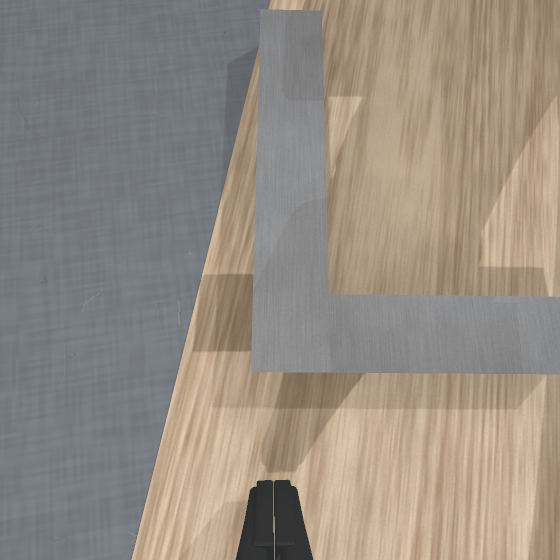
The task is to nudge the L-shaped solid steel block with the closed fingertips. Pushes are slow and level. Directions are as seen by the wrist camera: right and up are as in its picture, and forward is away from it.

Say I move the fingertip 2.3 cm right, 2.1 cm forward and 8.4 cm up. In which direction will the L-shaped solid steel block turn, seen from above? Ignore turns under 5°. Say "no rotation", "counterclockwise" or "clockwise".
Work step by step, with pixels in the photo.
The push goes from (273, 493) to (333, 245).
In the photo, it goes mostly up.
The center of mass is at (341, 231).
The push's line passes through the center of mass.
Pushing up, through the center of mass, slides it with almost no turn.
Answer: no rotation
